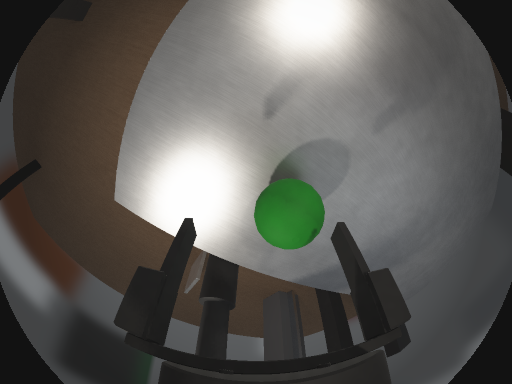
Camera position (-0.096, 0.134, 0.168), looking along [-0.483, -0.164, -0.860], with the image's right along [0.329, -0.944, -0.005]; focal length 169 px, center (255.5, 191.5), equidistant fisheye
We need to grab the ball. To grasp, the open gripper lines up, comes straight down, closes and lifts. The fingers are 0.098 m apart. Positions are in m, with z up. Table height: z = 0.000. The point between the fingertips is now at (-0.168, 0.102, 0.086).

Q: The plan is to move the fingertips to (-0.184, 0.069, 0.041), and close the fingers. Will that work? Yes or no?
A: Yes

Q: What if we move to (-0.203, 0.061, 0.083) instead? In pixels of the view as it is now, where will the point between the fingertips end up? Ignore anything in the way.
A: (294, 265)

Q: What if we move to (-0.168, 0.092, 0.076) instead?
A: (277, 224)

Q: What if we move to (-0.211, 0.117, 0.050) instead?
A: (234, 231)

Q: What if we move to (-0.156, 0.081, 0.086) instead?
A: (302, 224)

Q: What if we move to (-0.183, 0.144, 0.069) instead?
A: (207, 215)

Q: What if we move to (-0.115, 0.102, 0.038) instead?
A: (287, 138)
